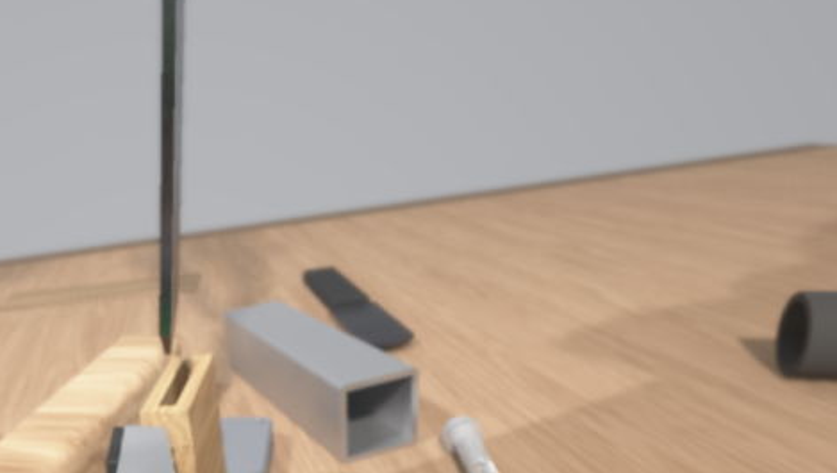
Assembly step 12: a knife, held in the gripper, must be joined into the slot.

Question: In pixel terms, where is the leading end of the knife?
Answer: (169, 348)

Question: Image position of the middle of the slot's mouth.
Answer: (179, 380)

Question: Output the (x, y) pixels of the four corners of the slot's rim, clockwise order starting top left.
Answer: (182, 360), (198, 359), (176, 405), (157, 406)

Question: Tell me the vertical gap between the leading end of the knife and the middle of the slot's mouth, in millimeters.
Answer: 11.8 mm

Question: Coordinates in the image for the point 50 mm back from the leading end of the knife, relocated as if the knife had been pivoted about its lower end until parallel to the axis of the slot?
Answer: (135, 106)

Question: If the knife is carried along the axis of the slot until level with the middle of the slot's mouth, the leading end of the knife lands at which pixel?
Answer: (175, 396)

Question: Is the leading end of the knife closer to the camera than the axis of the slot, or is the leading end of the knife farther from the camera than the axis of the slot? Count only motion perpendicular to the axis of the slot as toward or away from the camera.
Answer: Closer

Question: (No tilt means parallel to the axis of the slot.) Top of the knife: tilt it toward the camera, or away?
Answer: Away

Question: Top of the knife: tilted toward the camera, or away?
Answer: Toward

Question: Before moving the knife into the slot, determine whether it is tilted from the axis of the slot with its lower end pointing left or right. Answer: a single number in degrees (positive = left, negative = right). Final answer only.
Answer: 8

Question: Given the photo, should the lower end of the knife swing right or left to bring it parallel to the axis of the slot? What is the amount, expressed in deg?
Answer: Right, 8°

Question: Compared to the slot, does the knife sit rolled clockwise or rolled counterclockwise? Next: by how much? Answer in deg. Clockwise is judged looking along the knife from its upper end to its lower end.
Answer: Counterclockwise, 8°

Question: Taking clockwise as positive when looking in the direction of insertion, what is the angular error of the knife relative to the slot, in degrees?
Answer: -8°
